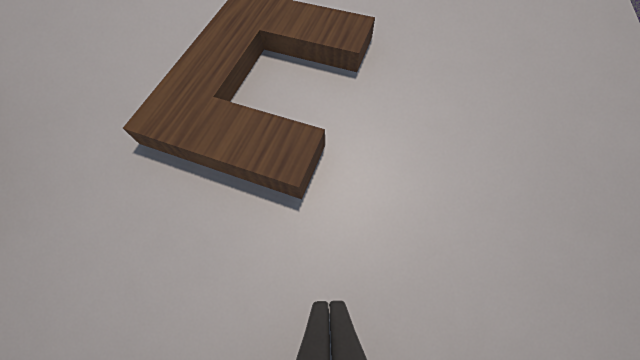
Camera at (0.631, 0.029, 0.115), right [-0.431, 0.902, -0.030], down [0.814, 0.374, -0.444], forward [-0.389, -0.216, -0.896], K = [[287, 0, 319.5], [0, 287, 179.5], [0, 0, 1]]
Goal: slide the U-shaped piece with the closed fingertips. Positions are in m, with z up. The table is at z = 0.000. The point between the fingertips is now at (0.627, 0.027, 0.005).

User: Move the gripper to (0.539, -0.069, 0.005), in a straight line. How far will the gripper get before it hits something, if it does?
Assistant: About 0.045 m

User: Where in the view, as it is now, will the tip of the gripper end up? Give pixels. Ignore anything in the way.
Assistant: (235, 63)

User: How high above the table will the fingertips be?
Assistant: 0.005 m
